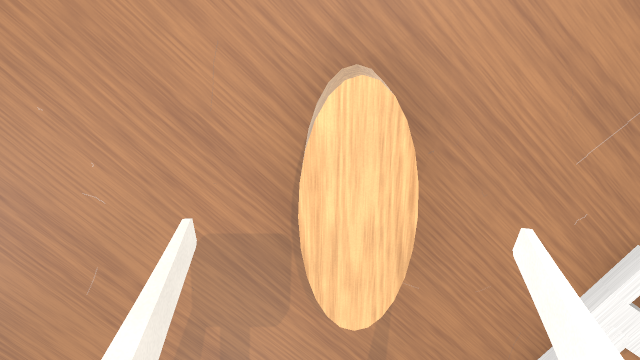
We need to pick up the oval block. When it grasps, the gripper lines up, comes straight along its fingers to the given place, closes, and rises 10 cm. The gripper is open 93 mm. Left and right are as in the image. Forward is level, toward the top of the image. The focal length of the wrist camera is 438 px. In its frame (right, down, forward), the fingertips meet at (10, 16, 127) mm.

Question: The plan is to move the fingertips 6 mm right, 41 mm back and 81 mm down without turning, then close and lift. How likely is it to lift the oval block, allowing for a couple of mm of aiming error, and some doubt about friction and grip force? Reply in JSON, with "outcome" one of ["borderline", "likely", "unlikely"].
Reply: {"outcome": "borderline"}

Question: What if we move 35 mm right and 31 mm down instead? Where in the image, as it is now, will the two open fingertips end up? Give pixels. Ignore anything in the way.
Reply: (317, 188) and (579, 196)

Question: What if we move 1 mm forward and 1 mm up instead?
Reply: (193, 226) and (519, 236)

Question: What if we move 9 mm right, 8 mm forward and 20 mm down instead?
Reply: (236, 180) and (523, 188)

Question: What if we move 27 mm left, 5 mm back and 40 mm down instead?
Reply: (155, 191) and (400, 198)
